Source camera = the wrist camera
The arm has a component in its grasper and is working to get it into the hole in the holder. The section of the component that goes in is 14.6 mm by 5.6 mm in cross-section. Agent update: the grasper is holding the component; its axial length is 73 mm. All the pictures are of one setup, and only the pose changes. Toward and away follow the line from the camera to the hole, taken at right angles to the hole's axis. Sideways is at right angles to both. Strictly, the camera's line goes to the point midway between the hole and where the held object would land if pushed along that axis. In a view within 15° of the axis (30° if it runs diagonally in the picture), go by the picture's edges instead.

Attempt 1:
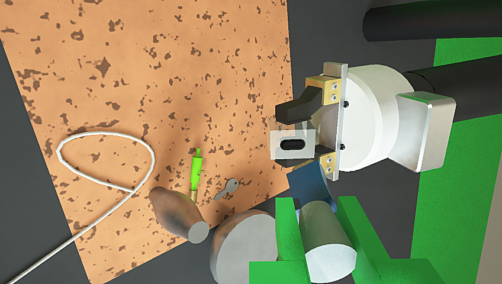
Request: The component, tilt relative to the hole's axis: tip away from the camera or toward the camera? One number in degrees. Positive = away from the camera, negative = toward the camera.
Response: -2
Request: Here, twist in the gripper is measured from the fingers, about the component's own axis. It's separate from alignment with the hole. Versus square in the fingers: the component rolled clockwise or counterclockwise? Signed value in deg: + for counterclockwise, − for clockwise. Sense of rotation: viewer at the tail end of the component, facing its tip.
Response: 28
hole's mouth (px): (292, 144)
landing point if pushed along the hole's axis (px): (296, 150)
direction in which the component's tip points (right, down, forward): [0.04, -0.41, 0.91]

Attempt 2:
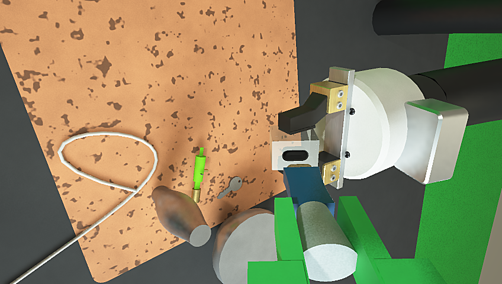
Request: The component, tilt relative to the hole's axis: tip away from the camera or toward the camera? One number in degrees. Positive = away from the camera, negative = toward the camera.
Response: 0
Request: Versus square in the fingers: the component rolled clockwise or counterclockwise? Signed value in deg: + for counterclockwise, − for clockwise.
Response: 0
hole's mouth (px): (295, 155)
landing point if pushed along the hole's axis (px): (295, 155)
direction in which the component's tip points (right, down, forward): [0.00, -0.39, 0.92]

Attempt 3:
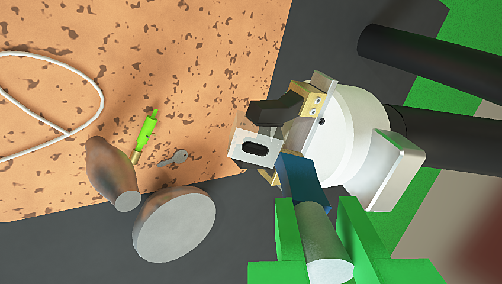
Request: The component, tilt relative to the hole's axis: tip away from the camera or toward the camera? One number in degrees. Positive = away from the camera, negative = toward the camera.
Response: -9
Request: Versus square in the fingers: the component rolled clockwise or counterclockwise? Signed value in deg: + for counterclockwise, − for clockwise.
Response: -21
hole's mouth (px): (255, 148)
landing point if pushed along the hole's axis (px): (289, 146)
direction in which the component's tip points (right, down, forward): [-0.08, -0.57, 0.82]

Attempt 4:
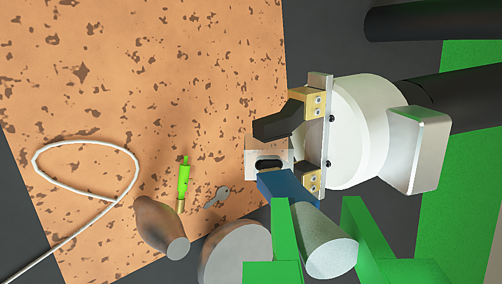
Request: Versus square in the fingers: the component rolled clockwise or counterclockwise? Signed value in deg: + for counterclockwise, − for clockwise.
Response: 0
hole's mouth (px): (268, 165)
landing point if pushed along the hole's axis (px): (268, 167)
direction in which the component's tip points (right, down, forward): [-0.27, -0.34, 0.90]

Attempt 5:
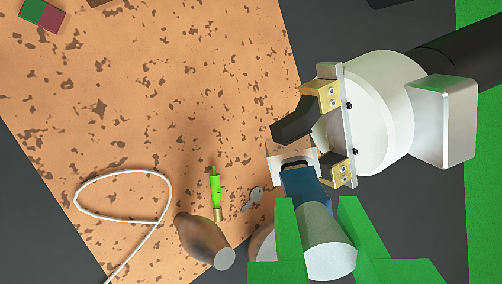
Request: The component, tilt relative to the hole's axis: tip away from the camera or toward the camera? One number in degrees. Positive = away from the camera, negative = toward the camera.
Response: 1
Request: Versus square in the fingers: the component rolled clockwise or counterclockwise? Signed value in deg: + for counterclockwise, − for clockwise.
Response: 9
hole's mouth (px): (294, 167)
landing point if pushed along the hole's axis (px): (294, 167)
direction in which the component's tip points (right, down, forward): [-0.03, -0.37, 0.93]

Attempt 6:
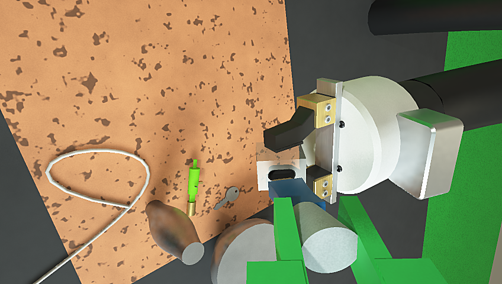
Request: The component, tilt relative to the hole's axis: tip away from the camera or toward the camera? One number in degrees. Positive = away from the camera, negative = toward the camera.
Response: 10
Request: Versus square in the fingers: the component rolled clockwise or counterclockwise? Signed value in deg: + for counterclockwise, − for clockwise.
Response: 3
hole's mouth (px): (281, 175)
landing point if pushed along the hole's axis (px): (281, 178)
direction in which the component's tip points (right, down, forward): [-0.14, -0.20, 0.97]

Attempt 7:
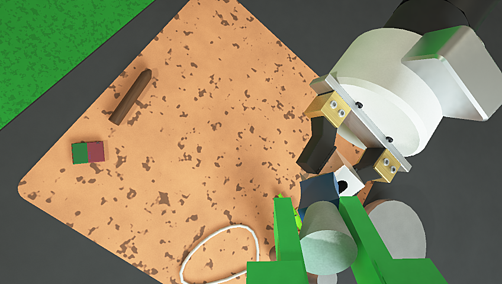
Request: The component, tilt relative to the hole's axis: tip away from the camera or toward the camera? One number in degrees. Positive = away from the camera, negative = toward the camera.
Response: 12
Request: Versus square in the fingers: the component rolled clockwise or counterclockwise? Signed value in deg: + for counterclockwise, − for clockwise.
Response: 20
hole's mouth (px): (335, 190)
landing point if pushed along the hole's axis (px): (317, 177)
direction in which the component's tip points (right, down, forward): [0.18, -0.24, 0.95]
